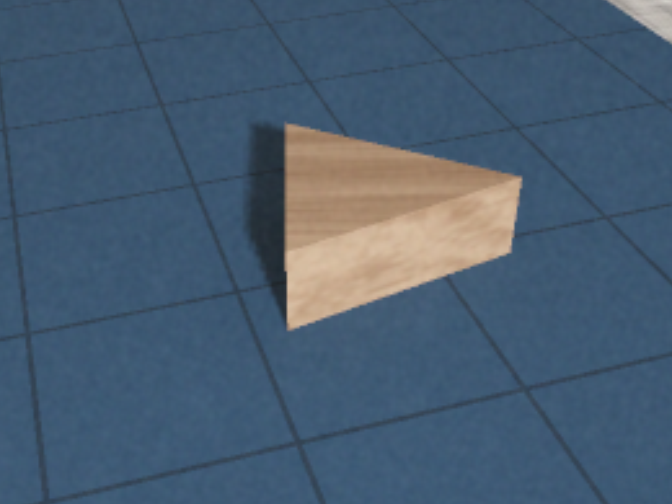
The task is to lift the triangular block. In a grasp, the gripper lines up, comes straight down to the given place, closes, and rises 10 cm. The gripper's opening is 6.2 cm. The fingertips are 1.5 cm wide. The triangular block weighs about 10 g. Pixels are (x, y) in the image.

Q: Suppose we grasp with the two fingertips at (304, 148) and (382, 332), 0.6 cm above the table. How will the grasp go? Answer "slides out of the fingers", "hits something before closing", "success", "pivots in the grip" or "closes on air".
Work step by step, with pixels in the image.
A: Way in: clear.
The fingers overlap it by 1.1 cm from their tips.
Width at the pads: 4.1 cm
Once gripped, the pads press on it about 10° from head-on.
Weight: about 10 g
Center of mass: (362, 218), 0.7 cm horizontally from the middle of where it's gripped
The pads can hold that.
Answer: success
